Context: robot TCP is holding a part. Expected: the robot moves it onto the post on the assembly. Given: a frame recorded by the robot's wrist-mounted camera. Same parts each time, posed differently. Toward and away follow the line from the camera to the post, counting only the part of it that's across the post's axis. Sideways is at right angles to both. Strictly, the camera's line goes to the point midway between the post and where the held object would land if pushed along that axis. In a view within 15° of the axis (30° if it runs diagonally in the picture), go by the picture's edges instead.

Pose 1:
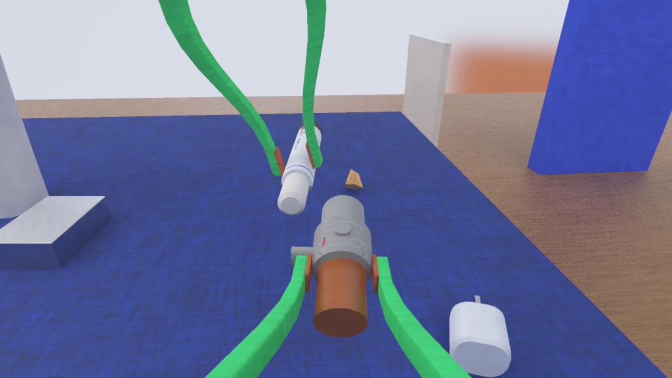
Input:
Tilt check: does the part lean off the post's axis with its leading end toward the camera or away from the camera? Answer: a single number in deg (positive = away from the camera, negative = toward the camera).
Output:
-6.7

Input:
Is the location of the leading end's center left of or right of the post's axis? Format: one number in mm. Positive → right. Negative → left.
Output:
25

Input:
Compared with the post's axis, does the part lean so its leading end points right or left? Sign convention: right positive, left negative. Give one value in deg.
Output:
-0.7
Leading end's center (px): [343, 212]
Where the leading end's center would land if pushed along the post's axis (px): [343, 208]
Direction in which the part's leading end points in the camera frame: [0.03, -0.55, 0.83]

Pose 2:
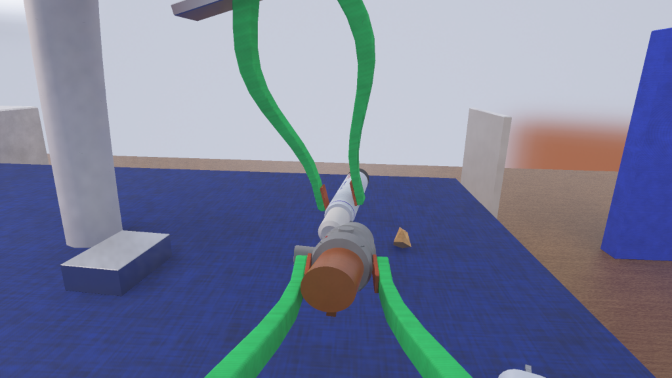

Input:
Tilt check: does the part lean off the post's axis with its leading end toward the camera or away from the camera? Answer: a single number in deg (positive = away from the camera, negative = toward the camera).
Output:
9.1

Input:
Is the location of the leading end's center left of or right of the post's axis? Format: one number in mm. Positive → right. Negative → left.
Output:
12

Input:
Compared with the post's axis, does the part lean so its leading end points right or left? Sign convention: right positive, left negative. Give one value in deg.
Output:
3.4
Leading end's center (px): [353, 241]
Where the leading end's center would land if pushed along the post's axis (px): [355, 236]
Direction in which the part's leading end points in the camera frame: [0.18, -0.11, 0.98]

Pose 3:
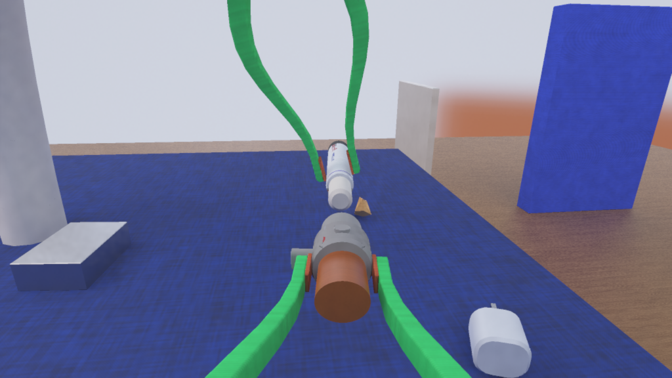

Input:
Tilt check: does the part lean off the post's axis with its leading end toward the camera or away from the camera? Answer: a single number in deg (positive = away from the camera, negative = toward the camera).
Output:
4.8

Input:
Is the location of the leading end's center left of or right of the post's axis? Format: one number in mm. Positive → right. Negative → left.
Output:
0

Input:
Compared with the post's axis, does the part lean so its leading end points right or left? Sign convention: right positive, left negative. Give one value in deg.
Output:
0.4
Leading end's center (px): [341, 231]
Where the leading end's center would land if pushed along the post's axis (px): [340, 208]
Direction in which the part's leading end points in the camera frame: [0.01, -0.26, 0.96]

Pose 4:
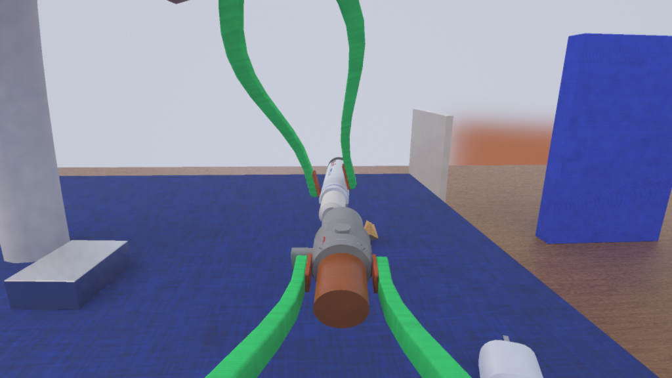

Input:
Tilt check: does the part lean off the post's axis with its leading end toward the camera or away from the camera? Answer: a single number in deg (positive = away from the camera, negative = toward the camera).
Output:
-4.8

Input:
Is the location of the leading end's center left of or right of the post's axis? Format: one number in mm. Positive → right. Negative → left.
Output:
6

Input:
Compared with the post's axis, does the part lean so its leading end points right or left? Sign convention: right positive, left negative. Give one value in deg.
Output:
-1.5
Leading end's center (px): [342, 225]
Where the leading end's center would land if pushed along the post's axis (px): [342, 217]
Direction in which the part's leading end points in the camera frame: [0.02, -0.36, 0.93]

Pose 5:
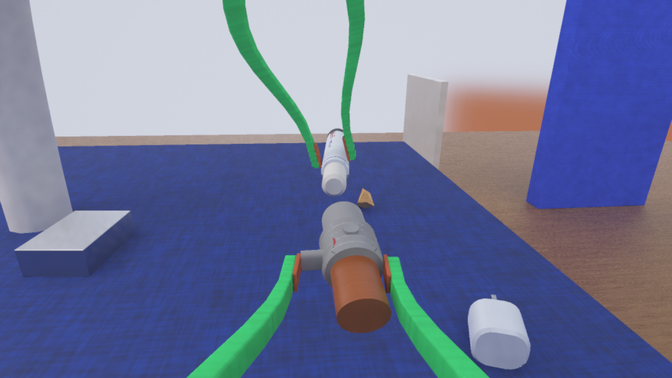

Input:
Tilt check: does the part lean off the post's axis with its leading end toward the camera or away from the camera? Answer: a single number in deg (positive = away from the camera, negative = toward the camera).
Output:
-5.6

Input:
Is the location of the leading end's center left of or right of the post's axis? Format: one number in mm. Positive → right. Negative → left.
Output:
5

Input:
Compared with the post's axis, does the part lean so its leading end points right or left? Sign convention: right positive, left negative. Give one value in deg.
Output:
-7.2
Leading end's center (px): [342, 219]
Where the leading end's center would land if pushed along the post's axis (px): [342, 196]
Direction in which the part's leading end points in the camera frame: [-0.10, -0.45, 0.89]

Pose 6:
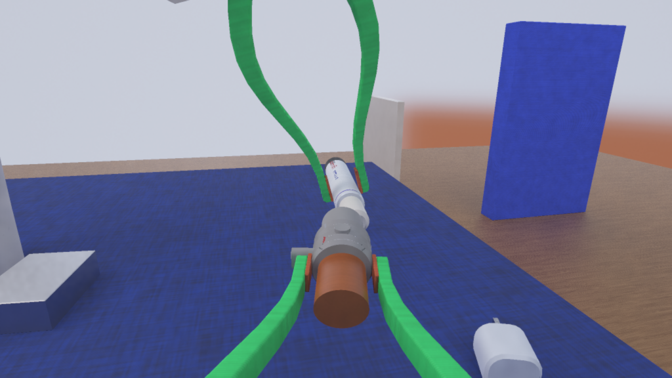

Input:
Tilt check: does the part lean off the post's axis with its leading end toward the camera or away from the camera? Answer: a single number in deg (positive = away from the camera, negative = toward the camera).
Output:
-0.6

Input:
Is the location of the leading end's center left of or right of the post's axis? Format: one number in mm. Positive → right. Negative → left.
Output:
-7

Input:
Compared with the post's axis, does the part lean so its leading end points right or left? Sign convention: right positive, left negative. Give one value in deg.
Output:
7.5
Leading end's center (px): [342, 225]
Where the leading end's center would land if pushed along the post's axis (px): [340, 217]
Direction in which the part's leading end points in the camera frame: [0.02, -0.36, 0.93]

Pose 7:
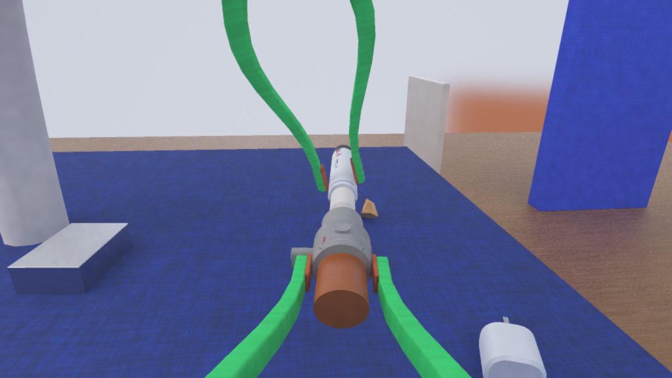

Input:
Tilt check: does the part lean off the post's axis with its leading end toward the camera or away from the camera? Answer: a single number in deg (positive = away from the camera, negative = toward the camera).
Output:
0.0

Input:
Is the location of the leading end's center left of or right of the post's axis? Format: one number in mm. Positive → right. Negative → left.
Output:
0

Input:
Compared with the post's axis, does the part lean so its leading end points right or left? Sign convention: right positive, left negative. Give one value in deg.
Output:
0.0
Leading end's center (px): [342, 225]
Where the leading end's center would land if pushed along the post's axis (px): [342, 215]
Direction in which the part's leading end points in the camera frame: [0.02, -0.36, 0.93]
